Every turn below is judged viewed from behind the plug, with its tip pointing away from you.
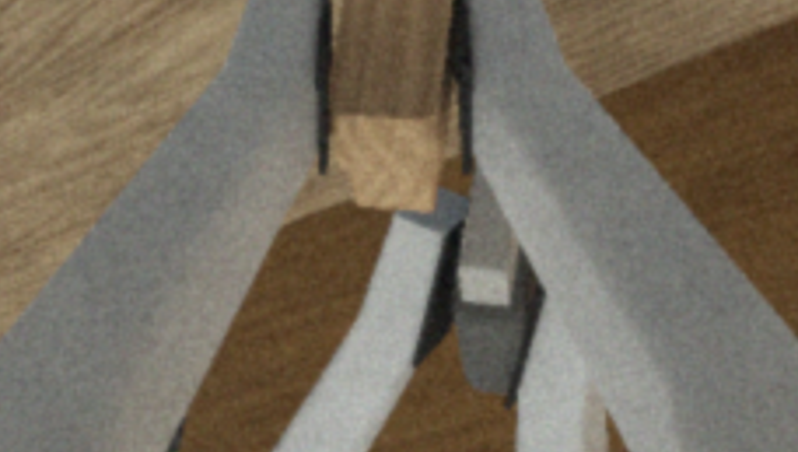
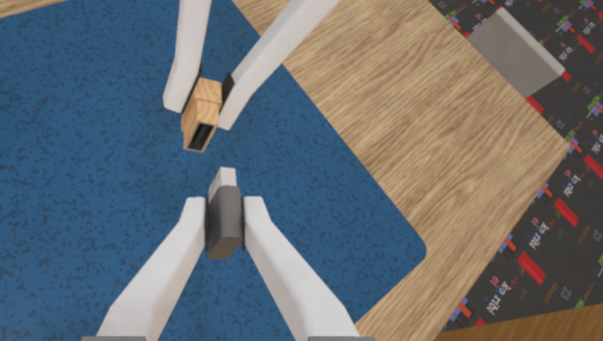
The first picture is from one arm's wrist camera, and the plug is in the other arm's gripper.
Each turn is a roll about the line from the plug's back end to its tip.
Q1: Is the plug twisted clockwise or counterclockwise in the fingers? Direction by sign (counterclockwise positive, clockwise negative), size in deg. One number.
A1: -17
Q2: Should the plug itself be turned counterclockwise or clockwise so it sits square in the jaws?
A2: counterclockwise
